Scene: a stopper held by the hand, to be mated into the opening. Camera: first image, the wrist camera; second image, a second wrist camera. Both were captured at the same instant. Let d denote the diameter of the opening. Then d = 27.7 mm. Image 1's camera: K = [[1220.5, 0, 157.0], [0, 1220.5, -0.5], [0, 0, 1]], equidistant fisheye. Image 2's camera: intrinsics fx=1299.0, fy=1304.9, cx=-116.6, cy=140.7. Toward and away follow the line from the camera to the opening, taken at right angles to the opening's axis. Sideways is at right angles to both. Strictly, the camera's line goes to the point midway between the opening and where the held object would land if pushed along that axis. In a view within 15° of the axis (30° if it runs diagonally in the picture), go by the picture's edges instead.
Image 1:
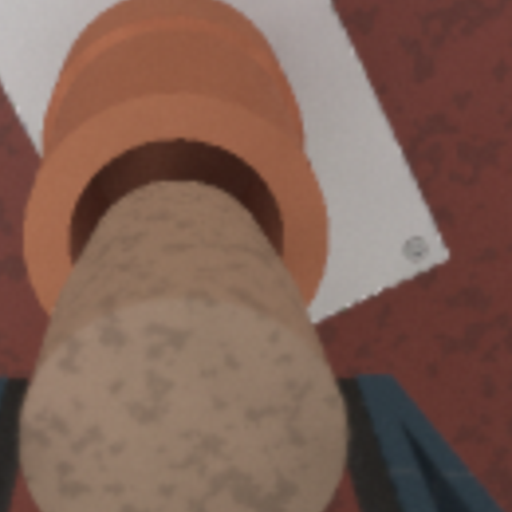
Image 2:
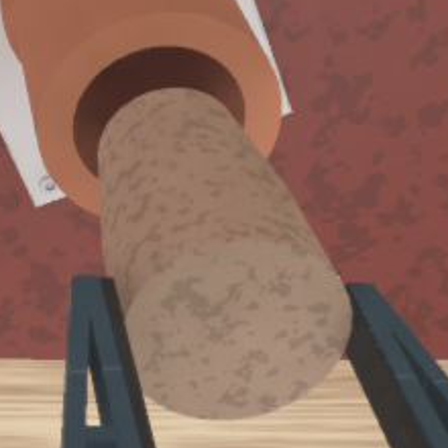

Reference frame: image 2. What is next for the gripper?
It's lined up and straight, so push it straight in.
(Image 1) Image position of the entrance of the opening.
[176, 242]
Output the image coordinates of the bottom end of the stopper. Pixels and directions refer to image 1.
[177, 265]
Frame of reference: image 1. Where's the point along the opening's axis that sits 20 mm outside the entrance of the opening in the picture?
[178, 303]
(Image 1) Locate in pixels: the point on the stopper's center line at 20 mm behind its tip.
[179, 332]
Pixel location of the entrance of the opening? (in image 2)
[158, 123]
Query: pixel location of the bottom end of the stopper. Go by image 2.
[168, 149]
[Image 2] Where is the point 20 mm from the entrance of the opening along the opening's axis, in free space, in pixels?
[183, 191]
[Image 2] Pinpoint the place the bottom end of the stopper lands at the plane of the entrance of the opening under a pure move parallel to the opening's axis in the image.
[158, 123]
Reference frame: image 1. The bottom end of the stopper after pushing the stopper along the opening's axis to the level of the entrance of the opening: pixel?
[176, 242]
